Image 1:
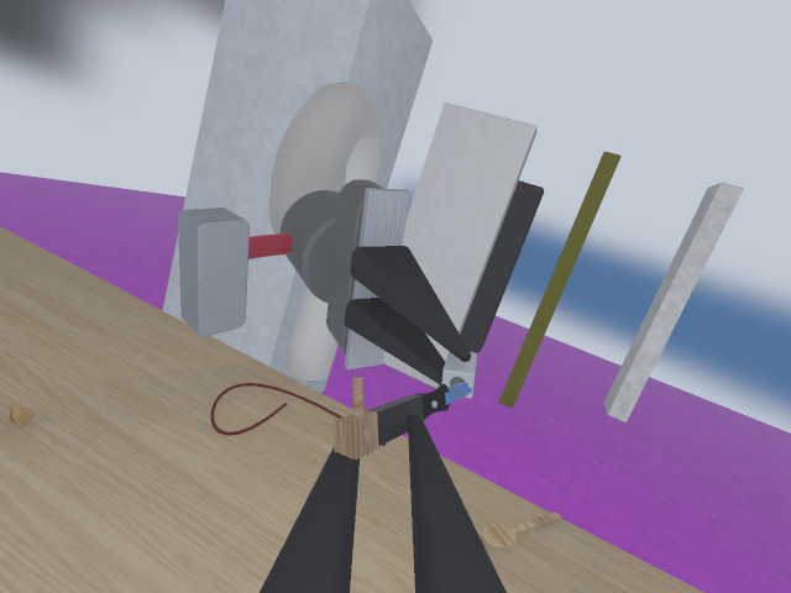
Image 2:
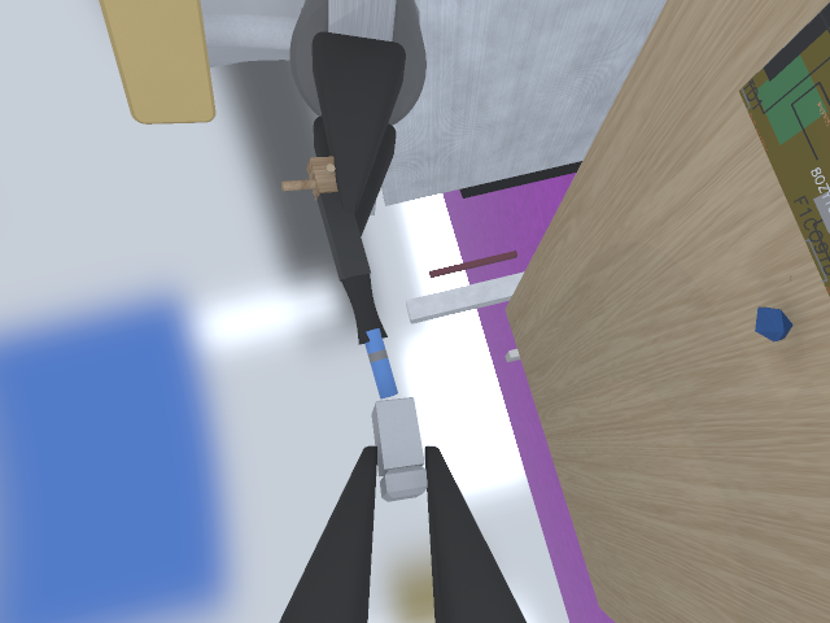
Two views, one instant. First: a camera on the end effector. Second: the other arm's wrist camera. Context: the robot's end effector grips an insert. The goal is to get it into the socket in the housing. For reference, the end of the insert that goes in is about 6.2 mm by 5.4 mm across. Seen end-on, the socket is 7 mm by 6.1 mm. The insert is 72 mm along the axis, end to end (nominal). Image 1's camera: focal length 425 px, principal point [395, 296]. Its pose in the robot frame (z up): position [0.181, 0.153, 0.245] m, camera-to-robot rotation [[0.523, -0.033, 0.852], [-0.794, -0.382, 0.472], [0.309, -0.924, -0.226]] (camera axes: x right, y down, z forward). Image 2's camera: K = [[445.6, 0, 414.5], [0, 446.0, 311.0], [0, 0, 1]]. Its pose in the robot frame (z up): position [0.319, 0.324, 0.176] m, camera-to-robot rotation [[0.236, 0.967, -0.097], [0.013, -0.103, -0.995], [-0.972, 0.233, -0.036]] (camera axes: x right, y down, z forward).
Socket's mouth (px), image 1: [457, 384]
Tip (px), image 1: [463, 389]
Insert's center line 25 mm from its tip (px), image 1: [433, 402]
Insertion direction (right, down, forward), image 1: [0.23, -0.23, 0.95]
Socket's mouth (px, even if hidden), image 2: [391, 405]
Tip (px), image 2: [389, 396]
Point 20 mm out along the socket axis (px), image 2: [382, 339]
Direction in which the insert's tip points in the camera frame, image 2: [0.28, 0.96, -0.07]
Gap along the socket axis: 0.3 cm
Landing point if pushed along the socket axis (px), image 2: [390, 407]
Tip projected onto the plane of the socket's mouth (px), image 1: [463, 385]
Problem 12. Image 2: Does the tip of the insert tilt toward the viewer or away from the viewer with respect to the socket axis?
Away
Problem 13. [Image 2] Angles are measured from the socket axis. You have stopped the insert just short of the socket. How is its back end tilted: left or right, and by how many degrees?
Left, 8°
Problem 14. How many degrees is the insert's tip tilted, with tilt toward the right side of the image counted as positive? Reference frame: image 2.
8°
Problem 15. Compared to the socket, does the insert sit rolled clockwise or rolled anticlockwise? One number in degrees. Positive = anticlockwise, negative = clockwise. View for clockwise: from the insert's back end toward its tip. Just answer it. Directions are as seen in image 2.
12
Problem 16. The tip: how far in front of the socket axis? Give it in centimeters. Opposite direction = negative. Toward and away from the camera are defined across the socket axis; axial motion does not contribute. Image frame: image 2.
-0.2
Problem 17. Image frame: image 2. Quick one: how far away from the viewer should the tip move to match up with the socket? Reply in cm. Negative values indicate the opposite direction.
-0.2
